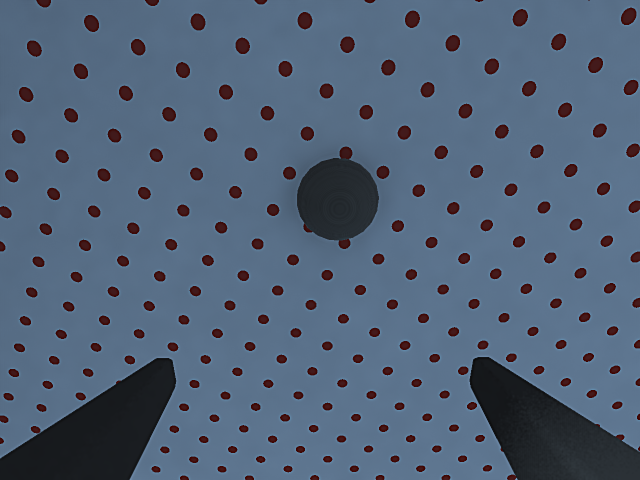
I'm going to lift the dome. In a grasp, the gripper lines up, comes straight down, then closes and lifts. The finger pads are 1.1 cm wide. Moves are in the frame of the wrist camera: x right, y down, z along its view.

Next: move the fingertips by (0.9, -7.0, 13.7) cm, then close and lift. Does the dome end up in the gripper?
Yes

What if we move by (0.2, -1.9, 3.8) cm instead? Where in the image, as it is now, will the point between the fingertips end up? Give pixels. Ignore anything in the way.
(325, 291)

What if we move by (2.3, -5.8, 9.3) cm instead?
(358, 212)

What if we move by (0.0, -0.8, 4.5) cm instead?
(321, 313)

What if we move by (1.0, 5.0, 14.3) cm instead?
(334, 358)

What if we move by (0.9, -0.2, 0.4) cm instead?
(351, 360)

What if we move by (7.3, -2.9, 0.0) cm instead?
(551, 279)

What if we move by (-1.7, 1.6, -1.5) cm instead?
(259, 452)
